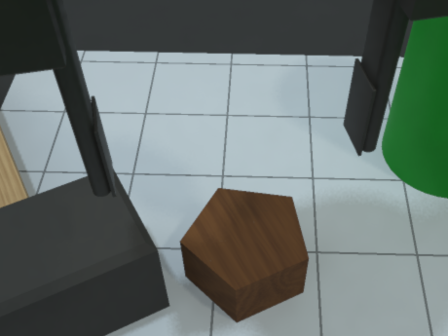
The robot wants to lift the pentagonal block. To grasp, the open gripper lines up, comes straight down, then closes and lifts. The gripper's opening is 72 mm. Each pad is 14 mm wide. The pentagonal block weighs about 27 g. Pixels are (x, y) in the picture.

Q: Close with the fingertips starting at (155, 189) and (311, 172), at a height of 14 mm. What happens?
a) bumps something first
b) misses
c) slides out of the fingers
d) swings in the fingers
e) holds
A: b
